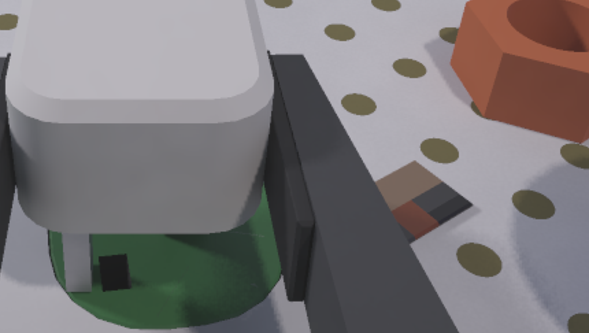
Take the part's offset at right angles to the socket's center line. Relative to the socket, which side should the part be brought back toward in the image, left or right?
Right
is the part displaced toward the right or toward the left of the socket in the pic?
toward the left
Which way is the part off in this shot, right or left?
It's off to the left.
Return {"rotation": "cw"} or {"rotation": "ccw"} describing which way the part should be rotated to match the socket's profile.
{"rotation": "ccw"}
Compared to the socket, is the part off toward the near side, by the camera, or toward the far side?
Toward the near side, 2 mm.
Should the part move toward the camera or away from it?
away
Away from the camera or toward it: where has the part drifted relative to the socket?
Toward it
